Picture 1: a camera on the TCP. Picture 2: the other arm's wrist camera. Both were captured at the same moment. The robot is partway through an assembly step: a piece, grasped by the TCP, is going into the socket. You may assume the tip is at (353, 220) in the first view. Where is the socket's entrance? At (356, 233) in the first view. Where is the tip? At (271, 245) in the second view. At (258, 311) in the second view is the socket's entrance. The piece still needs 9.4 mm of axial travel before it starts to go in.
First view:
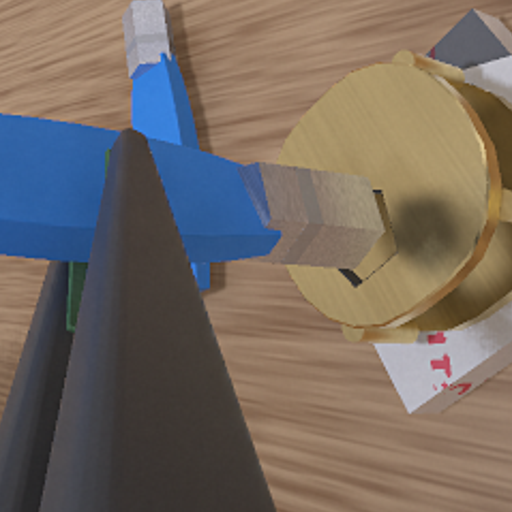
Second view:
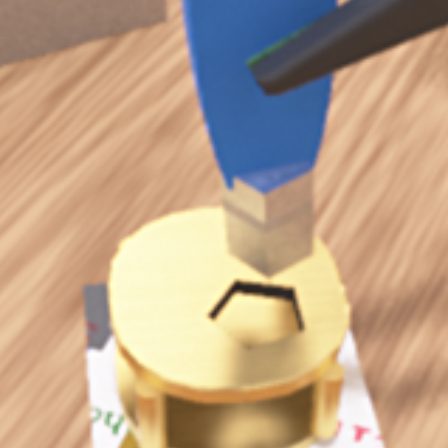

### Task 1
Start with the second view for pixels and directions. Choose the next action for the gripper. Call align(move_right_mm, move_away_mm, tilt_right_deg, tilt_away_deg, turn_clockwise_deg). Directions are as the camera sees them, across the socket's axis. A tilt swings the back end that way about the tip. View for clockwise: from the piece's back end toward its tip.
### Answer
align(-1.7, -7.1, 4, 9, 6)
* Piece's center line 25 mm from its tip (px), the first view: (226, 205)
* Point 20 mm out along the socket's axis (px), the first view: (276, 222)
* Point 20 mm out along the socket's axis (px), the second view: (261, 225)
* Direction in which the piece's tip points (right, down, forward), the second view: [0.08, 0.56, 0.83]
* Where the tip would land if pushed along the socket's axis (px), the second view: (269, 284)
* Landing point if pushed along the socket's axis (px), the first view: (389, 225)
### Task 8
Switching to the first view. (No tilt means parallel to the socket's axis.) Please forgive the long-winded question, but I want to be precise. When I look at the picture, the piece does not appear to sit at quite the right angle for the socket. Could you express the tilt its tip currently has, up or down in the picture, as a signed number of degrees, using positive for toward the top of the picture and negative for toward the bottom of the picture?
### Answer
+2°
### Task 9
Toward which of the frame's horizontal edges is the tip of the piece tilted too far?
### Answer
Toward the top edge
